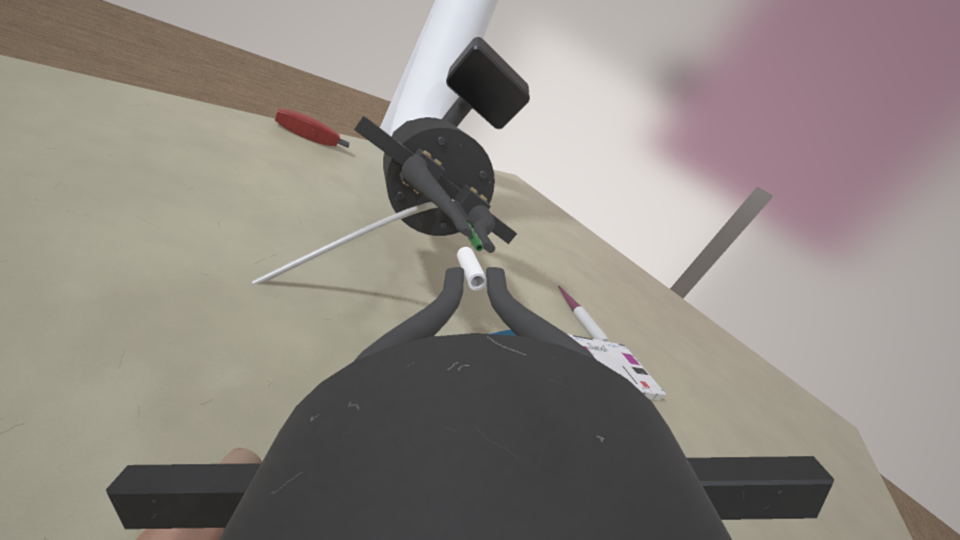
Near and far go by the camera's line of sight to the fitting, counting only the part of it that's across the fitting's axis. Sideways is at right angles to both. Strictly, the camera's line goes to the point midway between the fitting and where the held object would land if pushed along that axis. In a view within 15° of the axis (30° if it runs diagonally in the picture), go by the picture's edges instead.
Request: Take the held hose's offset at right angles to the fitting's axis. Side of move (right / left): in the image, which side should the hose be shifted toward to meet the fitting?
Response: Right
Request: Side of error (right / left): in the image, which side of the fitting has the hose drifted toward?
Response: Left
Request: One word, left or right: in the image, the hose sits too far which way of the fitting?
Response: left
